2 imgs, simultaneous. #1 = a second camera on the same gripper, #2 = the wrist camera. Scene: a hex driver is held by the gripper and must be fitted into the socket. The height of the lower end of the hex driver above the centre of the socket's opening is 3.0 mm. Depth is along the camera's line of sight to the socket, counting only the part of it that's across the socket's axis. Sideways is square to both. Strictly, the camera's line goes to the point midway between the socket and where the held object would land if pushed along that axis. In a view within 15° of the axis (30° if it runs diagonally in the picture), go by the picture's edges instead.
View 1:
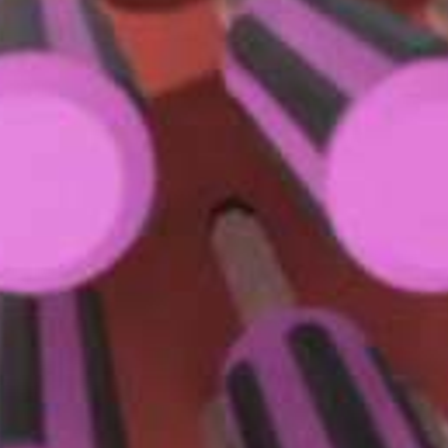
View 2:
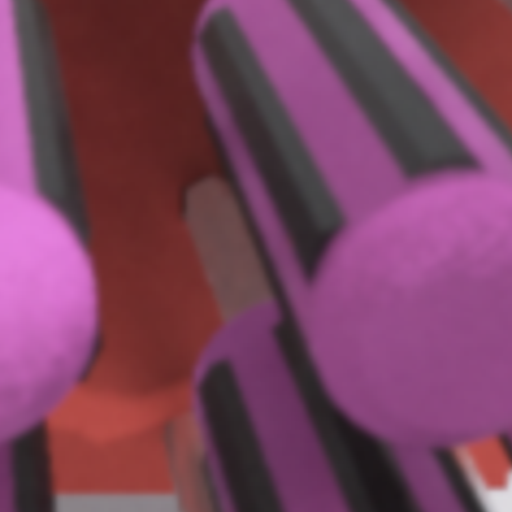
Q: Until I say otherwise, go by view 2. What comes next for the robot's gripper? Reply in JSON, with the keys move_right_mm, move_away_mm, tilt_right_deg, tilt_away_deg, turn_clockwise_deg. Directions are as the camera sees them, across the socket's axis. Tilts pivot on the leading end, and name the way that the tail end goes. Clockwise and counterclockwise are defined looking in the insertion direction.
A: {"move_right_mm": -0.4, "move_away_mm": 1.1, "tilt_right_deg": -1, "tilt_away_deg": 3, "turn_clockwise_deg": -1}
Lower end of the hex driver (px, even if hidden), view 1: [234, 230]
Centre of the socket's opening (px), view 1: [232, 219]
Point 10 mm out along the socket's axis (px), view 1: [241, 236]
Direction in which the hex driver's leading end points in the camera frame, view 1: [0.01, -0.37, 0.93]
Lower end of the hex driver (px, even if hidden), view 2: [211, 202]
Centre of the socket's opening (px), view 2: [207, 202]
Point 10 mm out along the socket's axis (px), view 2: [217, 229]
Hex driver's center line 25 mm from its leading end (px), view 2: [239, 267]
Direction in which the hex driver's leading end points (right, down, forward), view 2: [0.01, -0.37, 0.93]
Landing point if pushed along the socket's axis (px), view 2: [208, 194]
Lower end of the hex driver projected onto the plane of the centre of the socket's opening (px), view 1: [232, 225]
